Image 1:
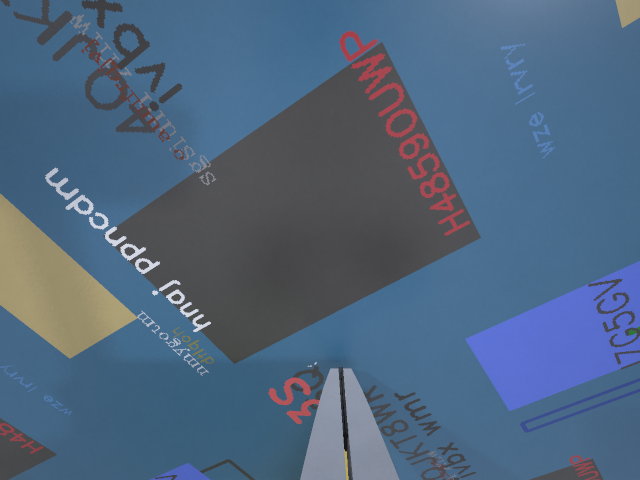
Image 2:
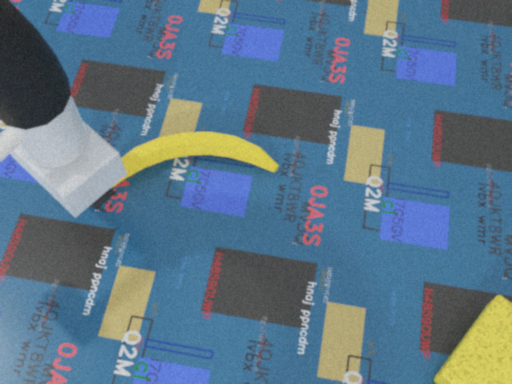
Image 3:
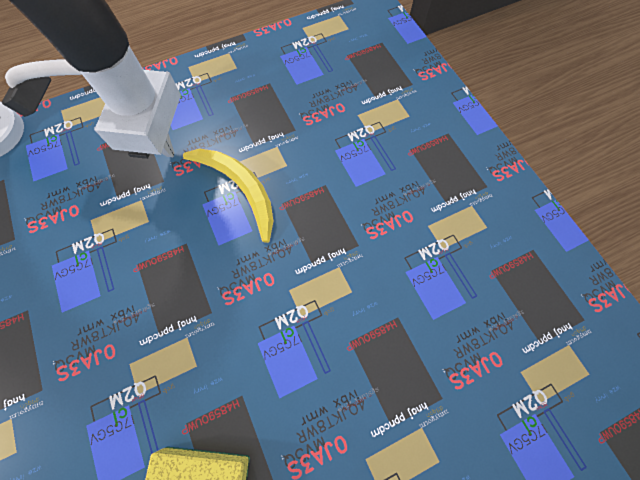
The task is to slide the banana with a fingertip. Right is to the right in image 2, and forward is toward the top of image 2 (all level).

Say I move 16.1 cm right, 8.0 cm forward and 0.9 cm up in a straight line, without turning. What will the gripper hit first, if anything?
The banana
